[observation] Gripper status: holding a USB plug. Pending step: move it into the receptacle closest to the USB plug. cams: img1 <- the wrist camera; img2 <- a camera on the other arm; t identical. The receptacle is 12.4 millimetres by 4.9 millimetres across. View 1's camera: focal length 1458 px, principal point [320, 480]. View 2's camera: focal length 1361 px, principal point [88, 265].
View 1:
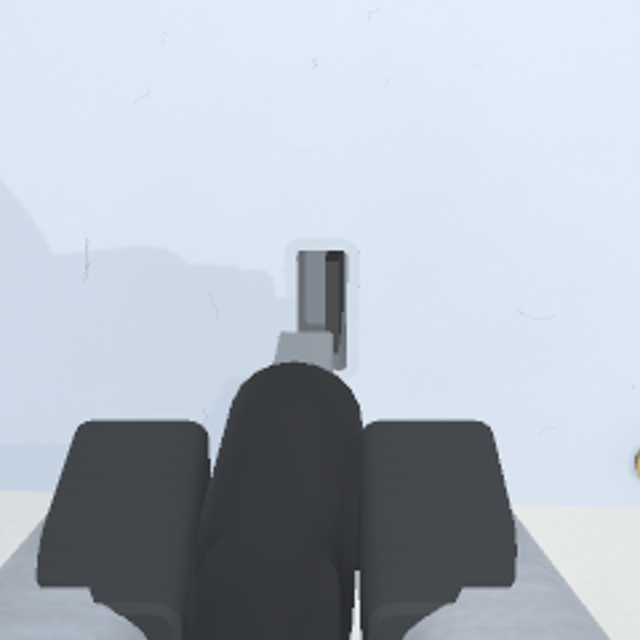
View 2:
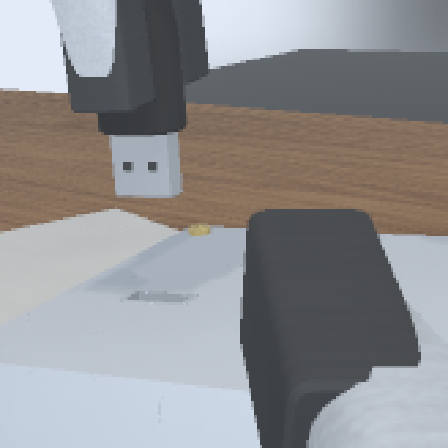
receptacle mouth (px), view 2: [158, 297]
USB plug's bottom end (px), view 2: [149, 194]
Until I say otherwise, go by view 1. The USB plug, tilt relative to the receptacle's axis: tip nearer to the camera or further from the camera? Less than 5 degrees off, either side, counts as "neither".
neither
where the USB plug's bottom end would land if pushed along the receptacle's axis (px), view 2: [159, 297]
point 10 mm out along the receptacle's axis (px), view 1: [315, 351]
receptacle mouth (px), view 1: [322, 311]
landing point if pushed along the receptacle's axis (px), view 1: [320, 311]
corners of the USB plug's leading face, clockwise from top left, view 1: [279, 330], [333, 331], [333, 459], [281, 458]
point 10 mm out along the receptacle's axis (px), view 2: [153, 245]
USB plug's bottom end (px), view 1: [307, 396]
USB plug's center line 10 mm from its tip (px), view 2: [144, 141]
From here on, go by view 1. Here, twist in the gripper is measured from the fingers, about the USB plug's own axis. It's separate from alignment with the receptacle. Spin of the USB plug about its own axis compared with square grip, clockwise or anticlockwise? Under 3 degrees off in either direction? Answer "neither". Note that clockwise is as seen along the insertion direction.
neither
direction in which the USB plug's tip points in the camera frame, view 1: [0.06, -0.46, 0.88]
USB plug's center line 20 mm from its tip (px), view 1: [288, 509]
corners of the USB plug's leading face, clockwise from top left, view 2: [115, 196], [127, 190], [183, 192], [171, 198]
